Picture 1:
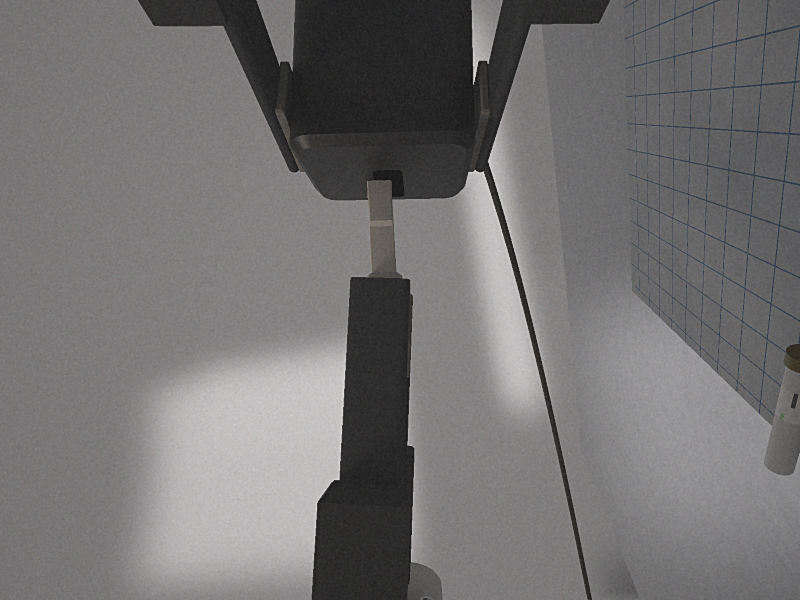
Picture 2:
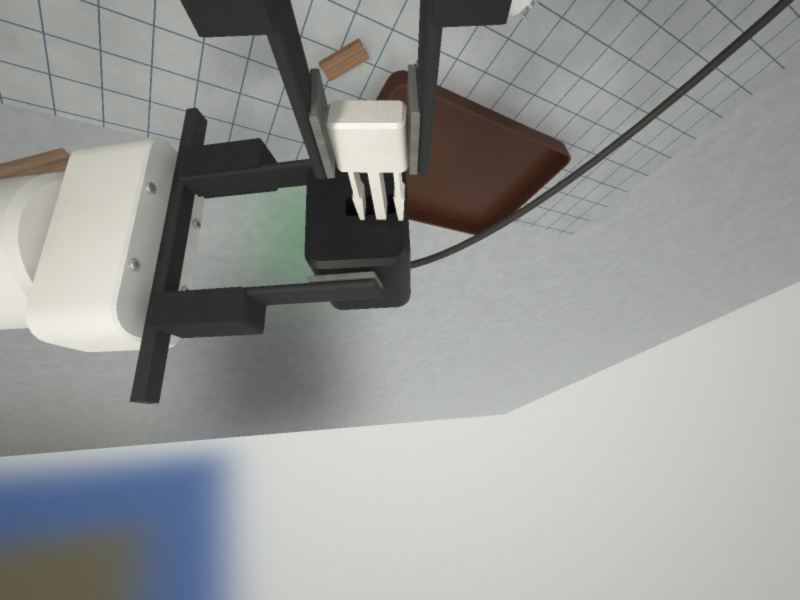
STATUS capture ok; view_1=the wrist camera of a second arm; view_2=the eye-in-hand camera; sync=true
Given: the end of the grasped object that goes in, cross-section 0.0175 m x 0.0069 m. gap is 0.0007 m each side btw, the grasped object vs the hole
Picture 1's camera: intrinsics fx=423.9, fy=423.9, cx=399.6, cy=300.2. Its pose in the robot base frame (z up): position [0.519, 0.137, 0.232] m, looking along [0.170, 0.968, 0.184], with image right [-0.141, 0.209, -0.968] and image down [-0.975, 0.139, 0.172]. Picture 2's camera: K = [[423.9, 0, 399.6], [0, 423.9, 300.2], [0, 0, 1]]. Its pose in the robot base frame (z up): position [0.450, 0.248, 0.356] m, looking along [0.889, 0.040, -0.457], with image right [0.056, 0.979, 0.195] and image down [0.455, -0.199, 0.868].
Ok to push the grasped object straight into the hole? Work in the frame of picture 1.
No. Tilt the grasped object's tail end 3° left, pivoting on its leading end. Turn it 6° counterclockwise, as seen from its tail end. Shift the grasped object 3 mm right and 4 mm towards the camera. Then slide it straight in.
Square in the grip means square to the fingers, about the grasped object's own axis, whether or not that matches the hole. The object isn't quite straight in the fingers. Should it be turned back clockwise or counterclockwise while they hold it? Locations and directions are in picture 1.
It should be turned back counterclockwise, 6 degrees.
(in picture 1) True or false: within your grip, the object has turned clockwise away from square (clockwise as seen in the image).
True
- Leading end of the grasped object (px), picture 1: (379, 192)
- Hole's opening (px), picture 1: (389, 184)
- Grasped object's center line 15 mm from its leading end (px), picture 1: (381, 240)
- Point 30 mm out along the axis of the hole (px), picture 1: (389, 285)
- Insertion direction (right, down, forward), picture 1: [0.00, -0.99, 0.14]
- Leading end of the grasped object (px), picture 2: (382, 212)
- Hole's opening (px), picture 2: (370, 205)
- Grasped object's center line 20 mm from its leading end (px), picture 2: (376, 176)
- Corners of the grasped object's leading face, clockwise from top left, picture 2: (361, 203), (404, 204), (403, 220), (359, 219)
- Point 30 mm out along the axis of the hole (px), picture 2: (361, 152)
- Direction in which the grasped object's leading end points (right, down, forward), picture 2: [0.06, 0.38, 0.92]
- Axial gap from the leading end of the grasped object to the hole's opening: 1 mm
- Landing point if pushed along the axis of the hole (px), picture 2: (382, 212)
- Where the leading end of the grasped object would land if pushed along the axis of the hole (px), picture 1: (379, 190)
